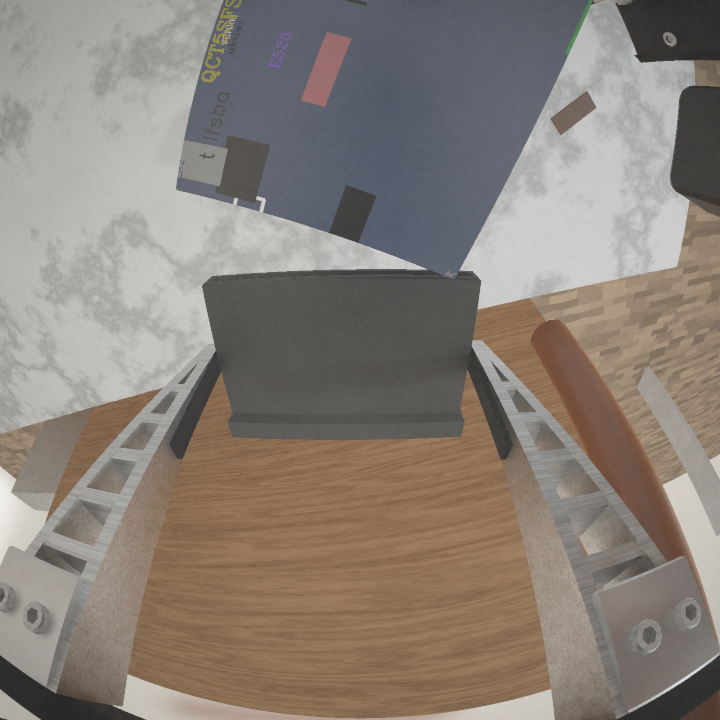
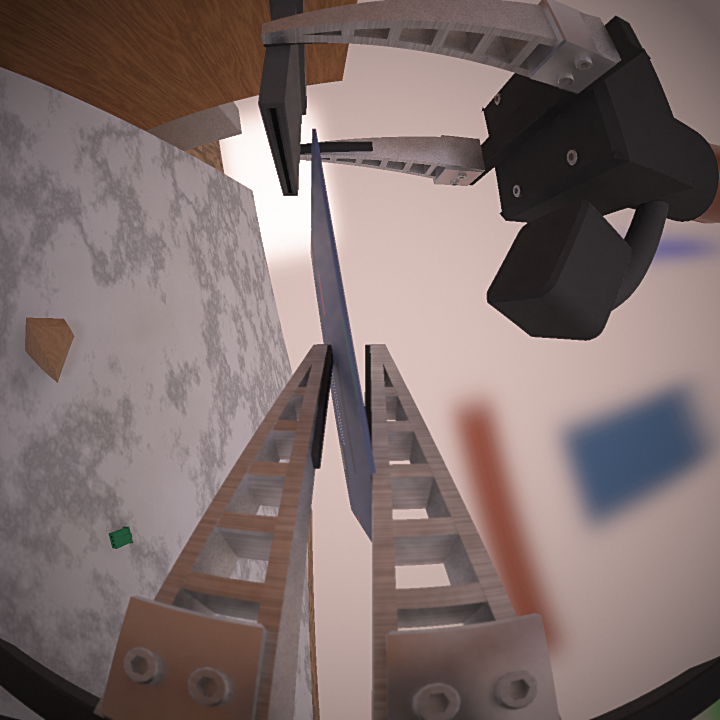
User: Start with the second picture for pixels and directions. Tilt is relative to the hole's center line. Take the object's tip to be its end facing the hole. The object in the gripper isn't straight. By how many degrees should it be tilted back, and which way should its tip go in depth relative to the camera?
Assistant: 21°, tip toward the camera

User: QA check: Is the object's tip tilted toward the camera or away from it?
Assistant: The tip is tilted 21° away from the camera.

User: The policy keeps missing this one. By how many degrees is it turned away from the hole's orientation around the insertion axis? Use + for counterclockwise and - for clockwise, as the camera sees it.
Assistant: -2°

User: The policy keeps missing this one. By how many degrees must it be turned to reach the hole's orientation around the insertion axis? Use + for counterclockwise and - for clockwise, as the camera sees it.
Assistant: 2°

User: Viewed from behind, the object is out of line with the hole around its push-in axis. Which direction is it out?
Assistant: Clockwise

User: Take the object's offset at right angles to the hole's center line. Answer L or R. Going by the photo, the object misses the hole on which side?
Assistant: R

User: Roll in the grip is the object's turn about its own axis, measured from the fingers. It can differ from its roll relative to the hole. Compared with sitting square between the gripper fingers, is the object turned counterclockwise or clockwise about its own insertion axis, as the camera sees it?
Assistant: Clockwise

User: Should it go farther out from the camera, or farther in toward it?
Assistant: Farther in toward the camera, 3 mm.

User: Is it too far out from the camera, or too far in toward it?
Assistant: Too far out from the camera, 3 mm.

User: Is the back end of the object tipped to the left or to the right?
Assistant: right

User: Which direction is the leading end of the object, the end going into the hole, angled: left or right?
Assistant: left

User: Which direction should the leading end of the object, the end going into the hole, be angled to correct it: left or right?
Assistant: right
